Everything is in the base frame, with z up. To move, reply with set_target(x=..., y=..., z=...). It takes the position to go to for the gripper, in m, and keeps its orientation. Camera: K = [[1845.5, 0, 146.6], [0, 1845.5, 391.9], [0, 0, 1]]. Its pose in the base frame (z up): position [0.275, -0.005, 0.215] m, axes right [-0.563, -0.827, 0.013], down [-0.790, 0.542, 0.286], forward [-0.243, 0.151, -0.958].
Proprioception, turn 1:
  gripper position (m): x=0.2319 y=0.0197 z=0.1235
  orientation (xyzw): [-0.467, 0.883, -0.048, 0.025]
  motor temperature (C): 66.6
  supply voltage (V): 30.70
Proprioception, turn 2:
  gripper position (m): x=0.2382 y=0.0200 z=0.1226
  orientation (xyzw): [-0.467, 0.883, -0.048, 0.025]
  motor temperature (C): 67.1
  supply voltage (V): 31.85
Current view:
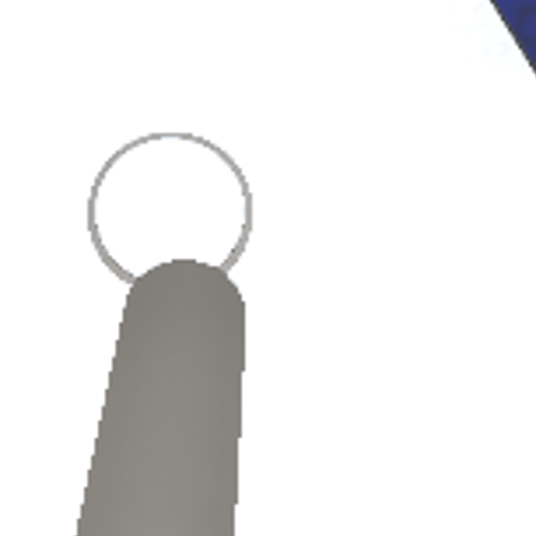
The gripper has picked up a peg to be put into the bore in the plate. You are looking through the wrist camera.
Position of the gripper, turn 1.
x=0.2319 y=0.0197 z=0.1235
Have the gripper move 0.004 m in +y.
set_target(x=0.2382, y=0.0240, z=0.1226)
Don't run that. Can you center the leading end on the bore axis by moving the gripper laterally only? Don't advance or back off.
set_target(x=0.2434, y=0.0175, z=0.1226)
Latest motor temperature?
67.1 C
